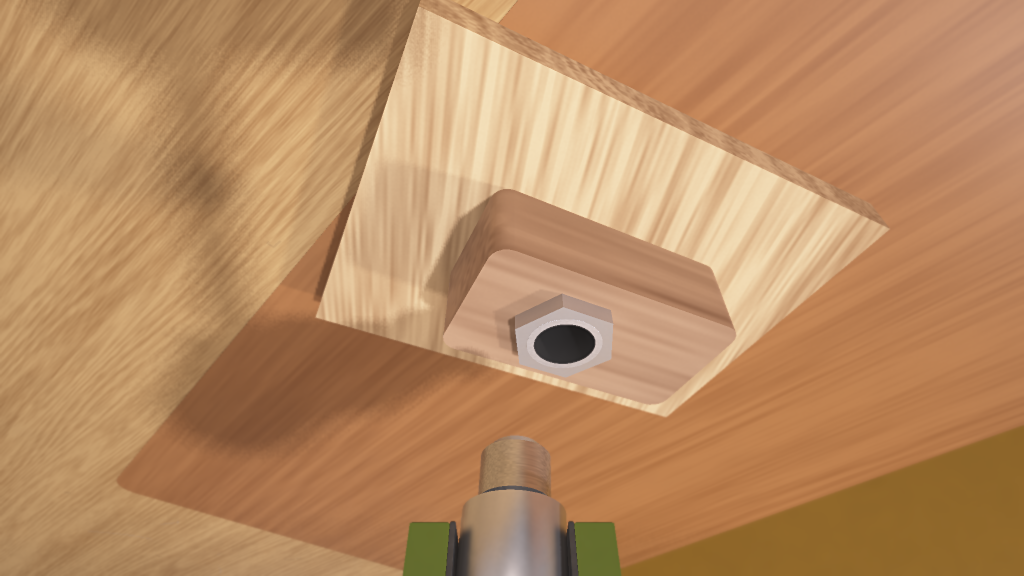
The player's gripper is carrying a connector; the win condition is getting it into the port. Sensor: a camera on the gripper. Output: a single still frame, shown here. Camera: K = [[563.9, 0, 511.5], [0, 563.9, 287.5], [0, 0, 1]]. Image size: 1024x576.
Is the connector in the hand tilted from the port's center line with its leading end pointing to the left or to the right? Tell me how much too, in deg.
Right, 2°
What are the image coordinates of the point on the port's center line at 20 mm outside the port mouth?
(570, 416)
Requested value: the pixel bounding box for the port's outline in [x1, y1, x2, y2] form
[533, 324, 595, 363]
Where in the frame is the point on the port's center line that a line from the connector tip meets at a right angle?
(573, 442)
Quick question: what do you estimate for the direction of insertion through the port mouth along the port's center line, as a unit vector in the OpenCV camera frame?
[0.00, -0.70, 0.71]
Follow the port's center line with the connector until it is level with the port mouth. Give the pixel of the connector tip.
(515, 350)
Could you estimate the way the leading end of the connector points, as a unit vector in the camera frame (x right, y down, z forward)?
[0.03, -0.70, 0.71]
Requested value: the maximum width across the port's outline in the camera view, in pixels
62 px
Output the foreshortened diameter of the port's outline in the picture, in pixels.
39 px
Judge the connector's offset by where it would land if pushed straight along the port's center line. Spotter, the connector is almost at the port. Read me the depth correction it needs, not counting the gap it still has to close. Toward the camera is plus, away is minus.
+1 mm
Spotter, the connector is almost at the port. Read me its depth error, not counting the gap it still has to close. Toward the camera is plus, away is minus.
-1 mm
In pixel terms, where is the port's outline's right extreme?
(595, 343)
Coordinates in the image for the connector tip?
(516, 448)
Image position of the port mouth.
(564, 344)
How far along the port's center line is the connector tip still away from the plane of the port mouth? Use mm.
26 mm
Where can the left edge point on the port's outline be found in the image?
(533, 346)
